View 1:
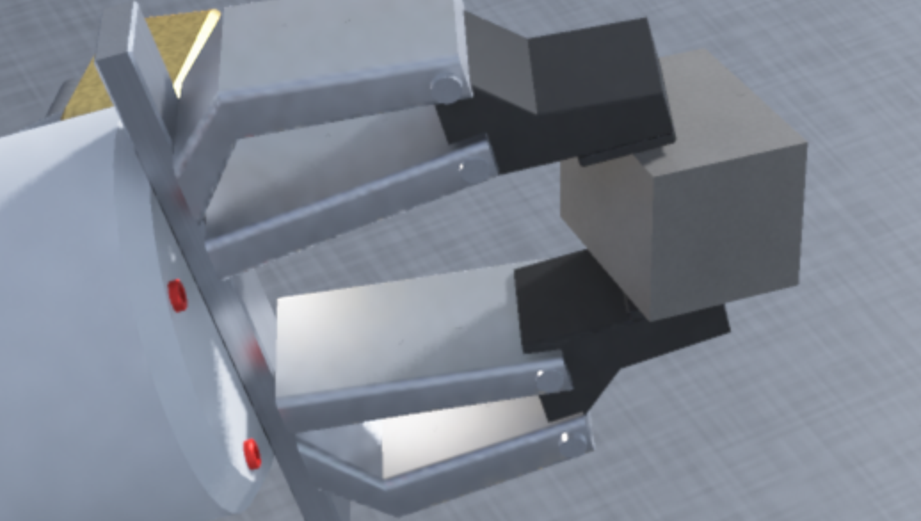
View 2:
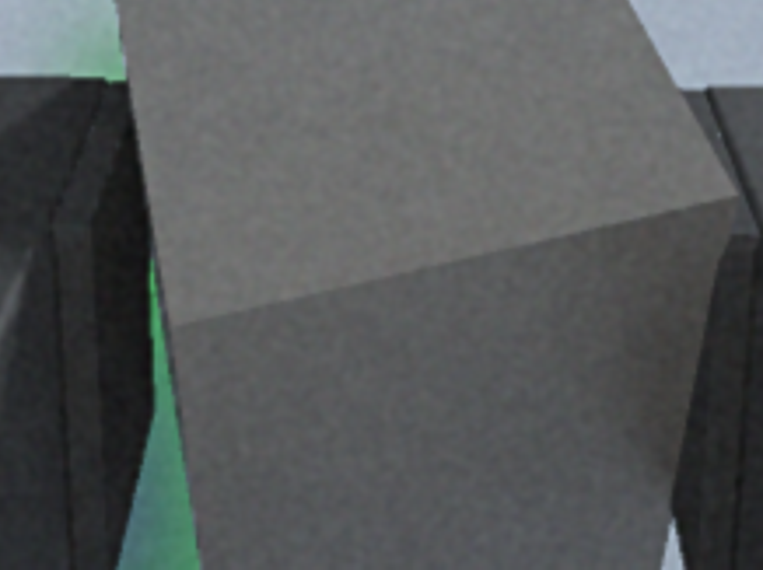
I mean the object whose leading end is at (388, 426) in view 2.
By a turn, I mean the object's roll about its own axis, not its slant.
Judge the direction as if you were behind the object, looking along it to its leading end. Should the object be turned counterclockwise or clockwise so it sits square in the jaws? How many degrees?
Clockwise, 16°
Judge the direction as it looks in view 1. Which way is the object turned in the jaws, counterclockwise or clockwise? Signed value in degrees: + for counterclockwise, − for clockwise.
-16
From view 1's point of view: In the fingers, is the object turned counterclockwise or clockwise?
Clockwise
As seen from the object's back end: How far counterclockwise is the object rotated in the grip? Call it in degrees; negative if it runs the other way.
16
